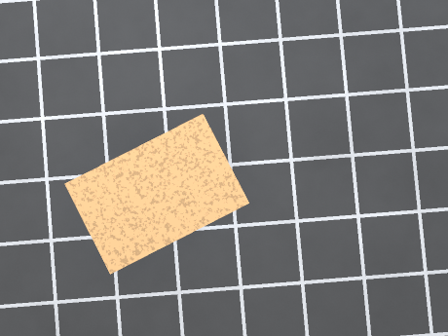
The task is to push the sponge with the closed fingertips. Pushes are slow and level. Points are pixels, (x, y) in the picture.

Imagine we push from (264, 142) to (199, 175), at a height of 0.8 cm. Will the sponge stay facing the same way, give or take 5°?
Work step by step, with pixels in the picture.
In the picture, it goes mostly left.
The center of mass is at (156, 195).
The push's line passes through the center of mass.
Pushing left, through the center of mass, slides it with almost no turn.
Answer: Yes
